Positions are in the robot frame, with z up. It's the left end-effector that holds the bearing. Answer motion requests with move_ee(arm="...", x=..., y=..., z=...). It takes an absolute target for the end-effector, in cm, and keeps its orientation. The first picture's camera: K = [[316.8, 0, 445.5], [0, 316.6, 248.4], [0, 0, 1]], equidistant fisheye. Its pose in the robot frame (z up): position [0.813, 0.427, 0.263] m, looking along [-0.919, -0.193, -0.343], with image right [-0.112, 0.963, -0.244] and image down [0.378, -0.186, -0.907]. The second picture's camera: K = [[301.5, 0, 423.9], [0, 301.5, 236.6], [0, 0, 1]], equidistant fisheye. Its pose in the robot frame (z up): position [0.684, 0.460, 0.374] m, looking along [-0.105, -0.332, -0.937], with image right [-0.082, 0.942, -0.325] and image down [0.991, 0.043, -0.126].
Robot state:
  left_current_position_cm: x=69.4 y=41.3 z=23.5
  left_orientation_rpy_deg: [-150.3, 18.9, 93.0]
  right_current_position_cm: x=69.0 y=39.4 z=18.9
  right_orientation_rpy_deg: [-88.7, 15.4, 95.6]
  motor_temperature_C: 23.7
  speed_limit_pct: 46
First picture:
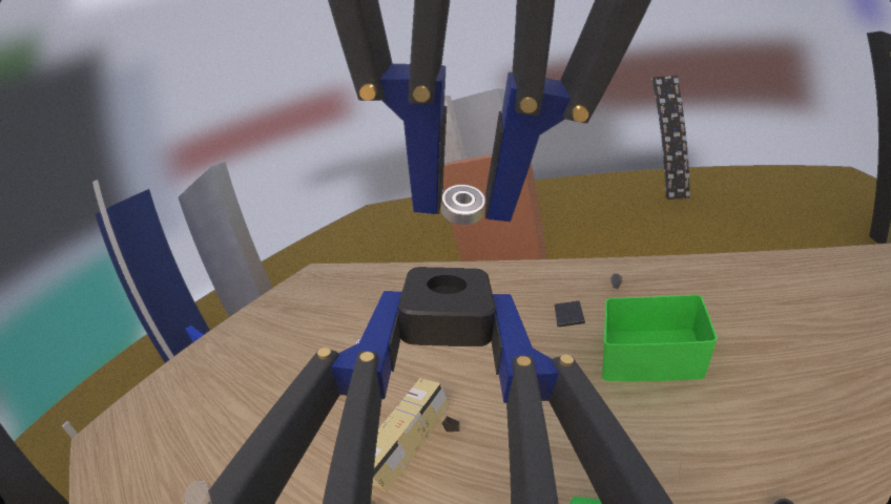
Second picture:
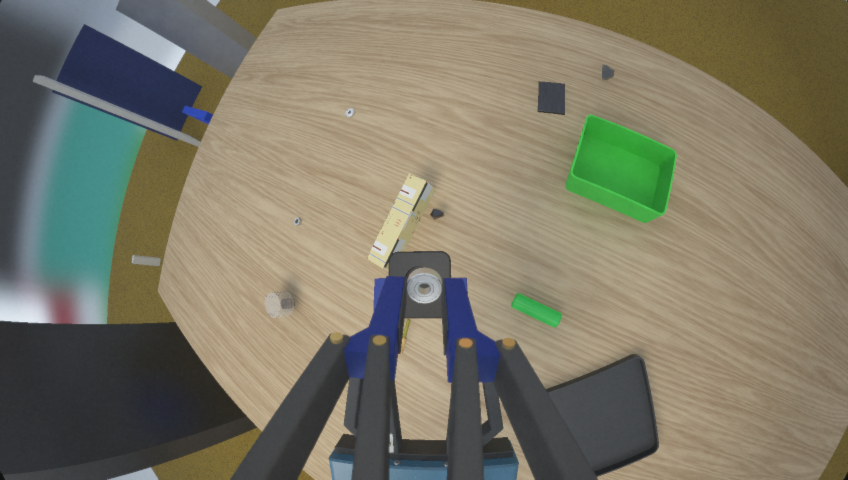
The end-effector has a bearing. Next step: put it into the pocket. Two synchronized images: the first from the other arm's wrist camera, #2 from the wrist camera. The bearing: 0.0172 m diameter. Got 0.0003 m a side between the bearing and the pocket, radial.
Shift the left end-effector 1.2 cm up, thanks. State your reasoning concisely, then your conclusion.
Now at x=69.4 y=41.3 z=23.5
Move by x=0.0 y=0.0 z=1.2
x: 69.4 + 0.0 = 69.4
y: 41.3 + 0.0 = 41.3
z: 23.5 + 1.2 = 24.7
=> move_ee(arm="left", x=69.4, y=41.3, z=24.7)
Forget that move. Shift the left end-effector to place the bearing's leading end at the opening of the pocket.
move_ee(arm="left", x=69.5, y=39.9, z=20.4)
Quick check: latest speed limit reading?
46%
